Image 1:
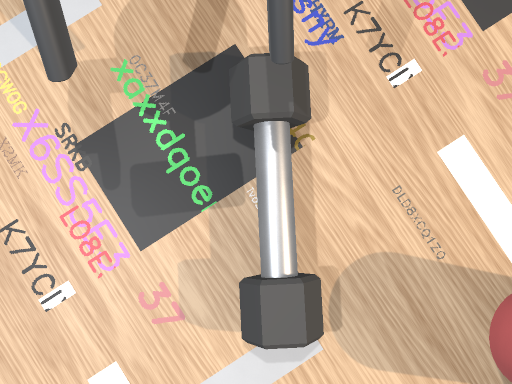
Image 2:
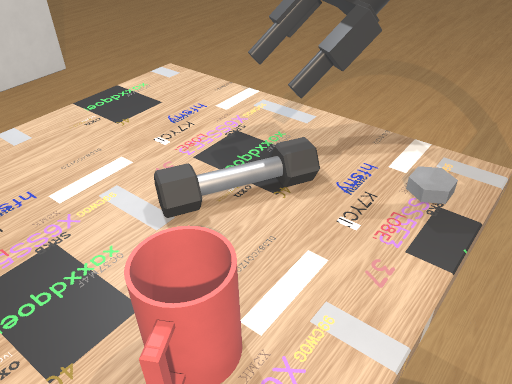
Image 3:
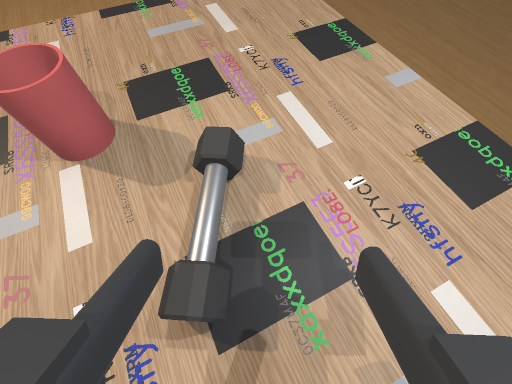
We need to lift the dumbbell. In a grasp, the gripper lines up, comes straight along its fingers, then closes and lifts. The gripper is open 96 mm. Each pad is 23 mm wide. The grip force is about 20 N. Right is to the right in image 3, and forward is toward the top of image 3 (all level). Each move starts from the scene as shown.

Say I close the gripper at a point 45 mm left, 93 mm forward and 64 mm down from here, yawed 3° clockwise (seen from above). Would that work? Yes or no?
No

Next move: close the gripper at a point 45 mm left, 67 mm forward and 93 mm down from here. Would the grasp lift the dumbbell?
Yes

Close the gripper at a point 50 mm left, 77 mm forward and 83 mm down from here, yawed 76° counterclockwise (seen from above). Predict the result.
A finger hits the dumbbell on the way in.

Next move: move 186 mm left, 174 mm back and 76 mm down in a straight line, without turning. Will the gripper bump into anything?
No.

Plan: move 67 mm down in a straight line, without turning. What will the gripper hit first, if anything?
The dumbbell

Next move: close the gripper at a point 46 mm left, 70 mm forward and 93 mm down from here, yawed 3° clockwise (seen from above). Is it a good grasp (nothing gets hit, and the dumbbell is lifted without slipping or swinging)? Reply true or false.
true

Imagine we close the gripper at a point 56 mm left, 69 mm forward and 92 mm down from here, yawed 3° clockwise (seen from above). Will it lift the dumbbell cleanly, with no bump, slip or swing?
Yes.

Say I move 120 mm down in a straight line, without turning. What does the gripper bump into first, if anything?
The dumbbell

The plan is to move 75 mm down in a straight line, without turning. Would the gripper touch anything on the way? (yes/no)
yes

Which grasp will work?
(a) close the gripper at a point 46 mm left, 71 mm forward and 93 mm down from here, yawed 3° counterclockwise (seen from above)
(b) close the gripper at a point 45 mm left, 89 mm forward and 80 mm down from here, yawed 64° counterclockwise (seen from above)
(a)
